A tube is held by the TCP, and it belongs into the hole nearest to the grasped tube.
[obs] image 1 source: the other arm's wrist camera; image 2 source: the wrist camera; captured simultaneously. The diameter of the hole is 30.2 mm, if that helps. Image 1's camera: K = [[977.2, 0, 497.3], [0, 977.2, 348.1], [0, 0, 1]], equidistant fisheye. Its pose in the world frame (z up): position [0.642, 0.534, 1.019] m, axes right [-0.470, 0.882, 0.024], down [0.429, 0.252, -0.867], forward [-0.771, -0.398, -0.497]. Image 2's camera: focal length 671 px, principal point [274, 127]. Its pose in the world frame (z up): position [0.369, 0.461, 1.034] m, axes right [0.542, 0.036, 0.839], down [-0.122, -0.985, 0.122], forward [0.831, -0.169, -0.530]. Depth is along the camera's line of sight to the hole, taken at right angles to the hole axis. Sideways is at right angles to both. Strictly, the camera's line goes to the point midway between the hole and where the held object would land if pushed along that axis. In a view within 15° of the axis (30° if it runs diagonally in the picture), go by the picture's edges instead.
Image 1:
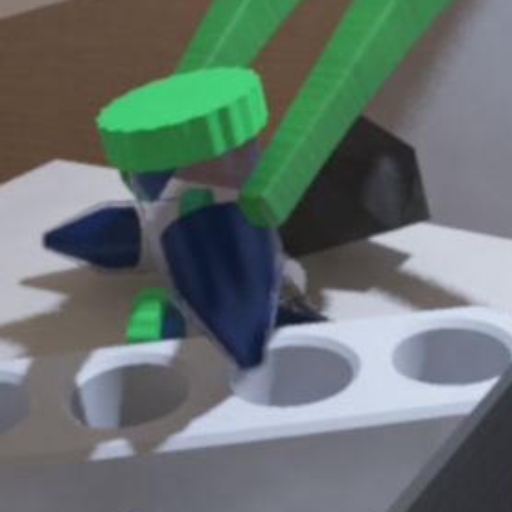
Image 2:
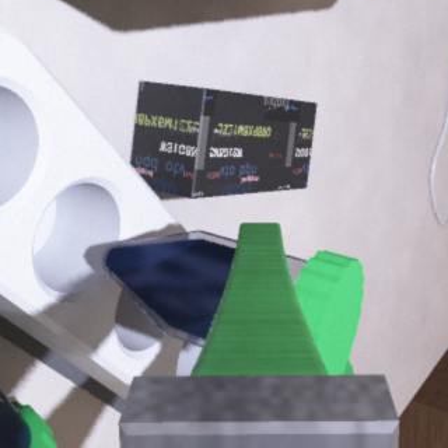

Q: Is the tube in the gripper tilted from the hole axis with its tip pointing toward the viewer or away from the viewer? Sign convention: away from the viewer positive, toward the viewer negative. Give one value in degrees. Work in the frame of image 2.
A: -9

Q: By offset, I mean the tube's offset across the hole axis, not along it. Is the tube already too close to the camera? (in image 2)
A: No
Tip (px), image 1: [251, 364]
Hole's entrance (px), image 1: [290, 368]
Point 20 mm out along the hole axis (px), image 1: [284, 294]
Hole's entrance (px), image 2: [85, 239]
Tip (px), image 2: [110, 257]
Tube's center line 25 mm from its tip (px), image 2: [186, 282]
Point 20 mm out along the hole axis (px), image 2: [139, 255]
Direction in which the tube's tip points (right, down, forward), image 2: [-0.90, -0.18, 0.40]
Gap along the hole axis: 0.25 cm
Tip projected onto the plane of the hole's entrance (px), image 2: [103, 255]
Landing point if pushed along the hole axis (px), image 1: [252, 373]

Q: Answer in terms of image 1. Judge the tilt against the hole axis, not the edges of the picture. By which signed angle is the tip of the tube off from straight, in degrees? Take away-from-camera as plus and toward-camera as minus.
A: +3°

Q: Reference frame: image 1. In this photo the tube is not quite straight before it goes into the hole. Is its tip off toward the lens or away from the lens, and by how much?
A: Away from the lens, 3°
